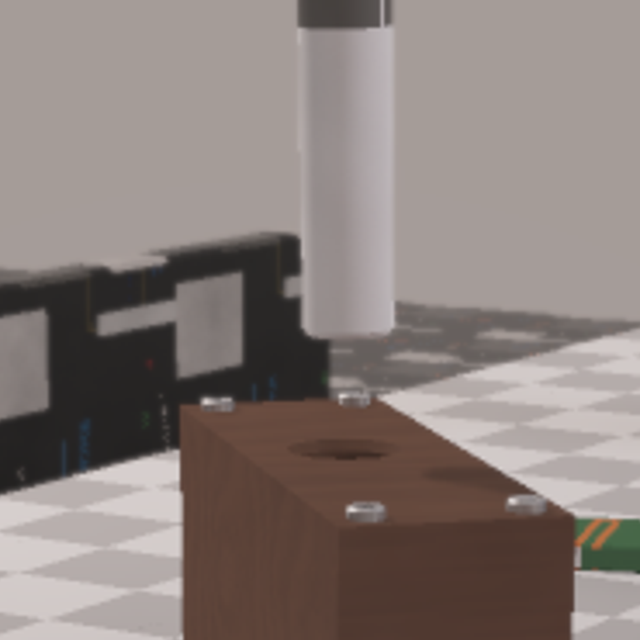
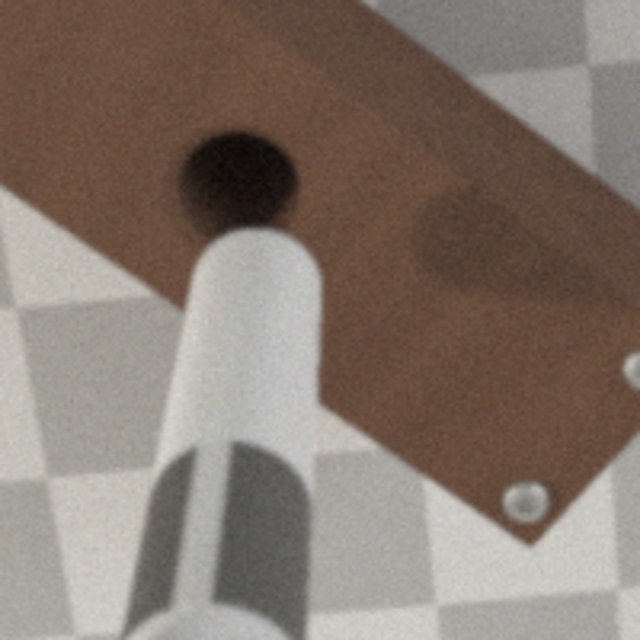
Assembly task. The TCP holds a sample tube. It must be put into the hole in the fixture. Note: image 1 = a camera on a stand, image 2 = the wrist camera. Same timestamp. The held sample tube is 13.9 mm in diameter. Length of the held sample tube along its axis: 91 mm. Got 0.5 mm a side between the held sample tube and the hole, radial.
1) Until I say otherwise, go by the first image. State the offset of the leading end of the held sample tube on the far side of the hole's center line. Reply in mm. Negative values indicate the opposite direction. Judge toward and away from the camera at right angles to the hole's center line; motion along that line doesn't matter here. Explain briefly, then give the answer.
The first image: tip at [348, 333], hole at [345, 448]
The second image: tip at [257, 284], hole at [238, 194]
Let g be the gap along the axis, d the offset away from the first image's camera, and s the offset to the right in the first image
s ≈ 0.4 mm
In the first image it looks 17.5 mm out along the axis: 0.98 g + 0.17 d = 17.5
In the second image it looks 3.8 mm across the axis (right is positive): -0.75 d + 0.66 s = 3.8
Solving: g = 18.7 mm, d = -4.7 mm
So: -4.7

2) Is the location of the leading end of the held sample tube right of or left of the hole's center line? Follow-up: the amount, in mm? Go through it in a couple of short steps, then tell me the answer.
Tip at [348, 333], hole at [345, 448]
Gap along the axis ≈ 18.6 mm
Pushed straight in, it lands at [347, 454]
Its miss has a component of 2.4 px right
Scale that way ≈ 6.41 px/mm
Offset = 2.4 / 6.41 = 0.4 mm
So: right, 0.4 mm

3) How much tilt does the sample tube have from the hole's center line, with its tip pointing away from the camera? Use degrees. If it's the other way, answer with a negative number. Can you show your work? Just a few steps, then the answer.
If it were straight, the sample tube would be seen about 82° from end-on
It's seen about 81° from end-on
Its rear end leans 82 - 81 = 1° closer to the camera, so its tip points farther from the camera
So: 1

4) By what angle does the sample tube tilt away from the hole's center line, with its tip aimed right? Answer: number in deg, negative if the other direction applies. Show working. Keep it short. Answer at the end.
Tip at [348, 333]
30 mm back along its center line: [346, 131]
If it were straight, that would be at [349, 131]
The difference has a component of 3.3 px left
At about 6.67 px/mm, that's 3.3 / 6.67 = 0.5 mm
Its rear end leans asin(0.5 / 30) = 1° that way, so its tip points right
So: 1
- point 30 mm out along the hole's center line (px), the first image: [346, 253]
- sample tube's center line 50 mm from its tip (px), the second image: [226, 544]
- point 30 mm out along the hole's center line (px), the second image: [219, 296]
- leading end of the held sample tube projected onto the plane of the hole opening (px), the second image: [265, 222]

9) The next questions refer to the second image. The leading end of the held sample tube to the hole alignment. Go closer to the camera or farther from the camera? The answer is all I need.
closer

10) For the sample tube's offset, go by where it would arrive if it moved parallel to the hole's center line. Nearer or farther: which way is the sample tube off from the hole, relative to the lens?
Farther
